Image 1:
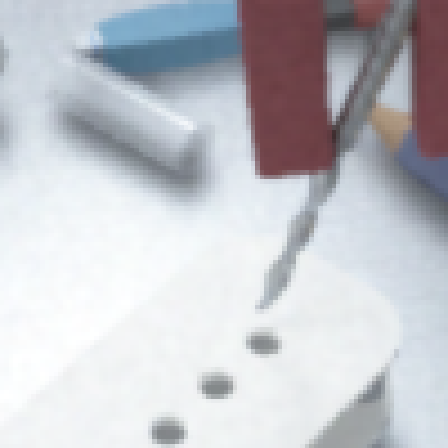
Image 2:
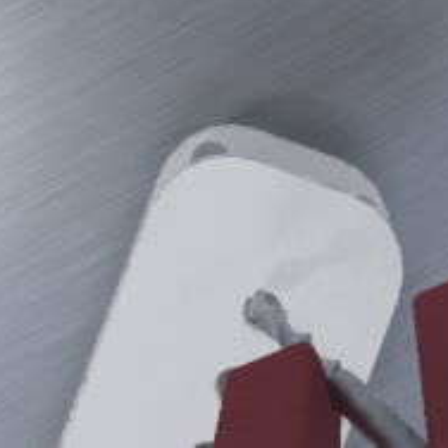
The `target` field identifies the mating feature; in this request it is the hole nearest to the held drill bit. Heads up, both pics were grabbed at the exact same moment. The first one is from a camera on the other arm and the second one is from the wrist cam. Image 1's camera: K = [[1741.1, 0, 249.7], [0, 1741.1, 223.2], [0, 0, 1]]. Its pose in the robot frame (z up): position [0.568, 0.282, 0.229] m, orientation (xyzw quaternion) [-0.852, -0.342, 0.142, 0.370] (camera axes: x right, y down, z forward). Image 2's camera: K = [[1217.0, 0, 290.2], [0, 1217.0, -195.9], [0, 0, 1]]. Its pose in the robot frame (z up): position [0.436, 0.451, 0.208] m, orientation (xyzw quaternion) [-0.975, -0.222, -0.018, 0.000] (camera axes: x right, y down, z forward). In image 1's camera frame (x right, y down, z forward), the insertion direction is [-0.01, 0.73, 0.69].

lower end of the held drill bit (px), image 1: (264, 305)
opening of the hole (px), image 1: (264, 340)
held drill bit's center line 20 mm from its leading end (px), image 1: (316, 195)
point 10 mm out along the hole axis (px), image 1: (265, 286)
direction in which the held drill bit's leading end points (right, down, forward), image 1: [-0.31, 0.70, 0.64]
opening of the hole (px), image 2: (263, 312)
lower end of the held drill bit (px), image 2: (255, 302)
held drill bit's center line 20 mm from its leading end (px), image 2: (312, 358)
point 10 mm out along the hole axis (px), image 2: (264, 350)
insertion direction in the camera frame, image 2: [-0.03, -0.01, 1.00]
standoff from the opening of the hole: 3.6 mm
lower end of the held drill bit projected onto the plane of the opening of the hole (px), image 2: (255, 290)
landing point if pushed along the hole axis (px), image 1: (263, 324)

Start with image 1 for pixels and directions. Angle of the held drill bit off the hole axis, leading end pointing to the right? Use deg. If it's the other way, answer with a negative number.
-17.5

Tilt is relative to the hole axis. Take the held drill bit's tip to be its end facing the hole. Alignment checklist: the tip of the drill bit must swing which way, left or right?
right

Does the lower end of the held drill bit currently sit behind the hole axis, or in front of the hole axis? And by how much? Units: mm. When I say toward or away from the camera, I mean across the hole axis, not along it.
behind, 2.9 mm

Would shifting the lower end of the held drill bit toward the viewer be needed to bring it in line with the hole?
yes

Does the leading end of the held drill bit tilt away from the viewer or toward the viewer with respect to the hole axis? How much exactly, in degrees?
toward, 1.5°

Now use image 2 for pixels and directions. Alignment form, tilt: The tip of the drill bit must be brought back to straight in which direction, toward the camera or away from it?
The tip must be brought back 6.2° toward the camera.

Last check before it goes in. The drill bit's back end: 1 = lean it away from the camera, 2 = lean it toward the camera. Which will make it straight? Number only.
1
